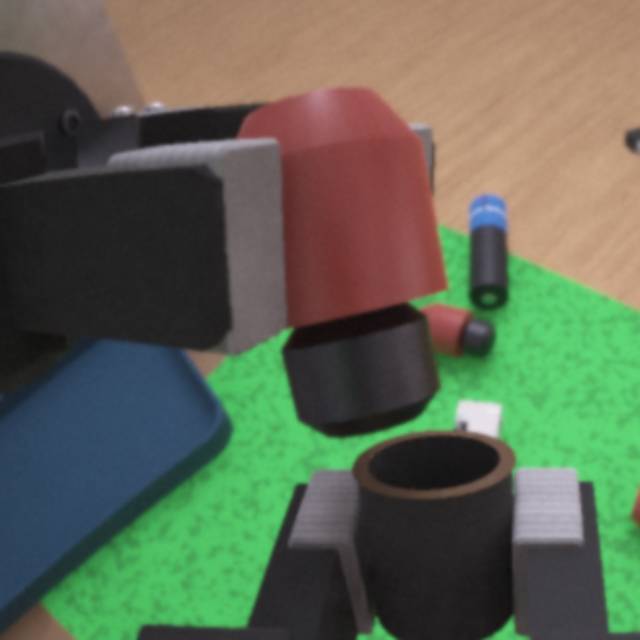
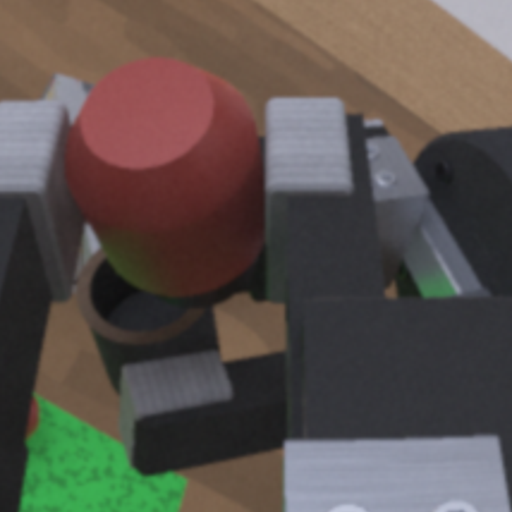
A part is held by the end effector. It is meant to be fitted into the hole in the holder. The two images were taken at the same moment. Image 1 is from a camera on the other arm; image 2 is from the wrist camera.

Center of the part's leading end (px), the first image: [373, 421]
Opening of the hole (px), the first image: [433, 460]
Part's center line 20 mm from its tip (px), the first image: [339, 259]
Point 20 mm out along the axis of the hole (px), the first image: [424, 317]
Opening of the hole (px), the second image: [144, 284]
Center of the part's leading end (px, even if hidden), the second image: [201, 261]
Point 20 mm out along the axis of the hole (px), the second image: [124, 205]
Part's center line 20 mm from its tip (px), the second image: [176, 194]
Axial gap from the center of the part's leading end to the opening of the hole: 9.4 mm
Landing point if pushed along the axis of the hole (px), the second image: [206, 296]
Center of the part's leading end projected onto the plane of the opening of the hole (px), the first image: [381, 491]
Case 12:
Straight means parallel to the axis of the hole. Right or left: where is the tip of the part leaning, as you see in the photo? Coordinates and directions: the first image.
right
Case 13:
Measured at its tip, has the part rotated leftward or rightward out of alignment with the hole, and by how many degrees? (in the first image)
Rightward, 7°
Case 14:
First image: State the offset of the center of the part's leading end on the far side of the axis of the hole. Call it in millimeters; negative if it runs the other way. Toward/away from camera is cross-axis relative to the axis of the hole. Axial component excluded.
-7.8
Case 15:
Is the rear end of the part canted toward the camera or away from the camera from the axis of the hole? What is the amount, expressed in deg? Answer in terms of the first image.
8° away
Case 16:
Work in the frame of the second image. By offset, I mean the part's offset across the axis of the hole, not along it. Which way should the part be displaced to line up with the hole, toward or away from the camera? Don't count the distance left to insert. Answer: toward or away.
away
